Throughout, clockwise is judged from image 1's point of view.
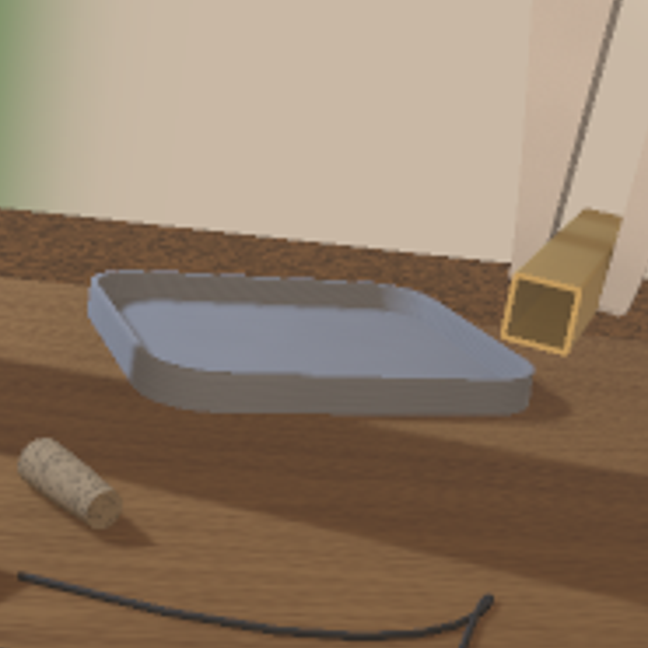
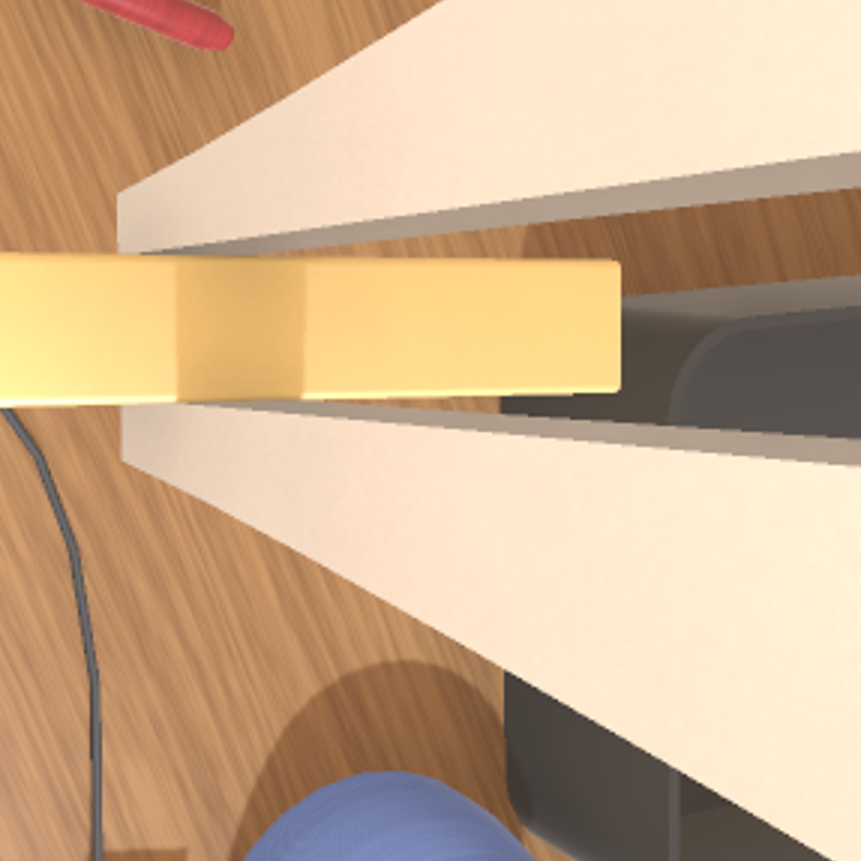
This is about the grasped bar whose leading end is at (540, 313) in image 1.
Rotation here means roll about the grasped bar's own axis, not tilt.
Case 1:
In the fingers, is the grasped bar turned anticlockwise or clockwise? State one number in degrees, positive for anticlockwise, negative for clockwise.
3
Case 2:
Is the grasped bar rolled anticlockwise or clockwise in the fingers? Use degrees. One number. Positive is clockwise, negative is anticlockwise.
-3
